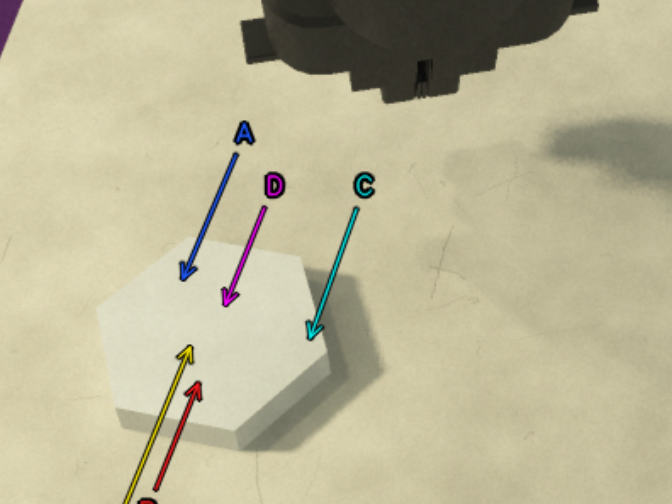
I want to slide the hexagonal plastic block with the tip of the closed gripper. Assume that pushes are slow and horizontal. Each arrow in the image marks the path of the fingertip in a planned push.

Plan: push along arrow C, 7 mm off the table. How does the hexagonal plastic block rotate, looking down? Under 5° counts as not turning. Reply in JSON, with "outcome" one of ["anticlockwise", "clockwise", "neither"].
{"outcome": "clockwise"}
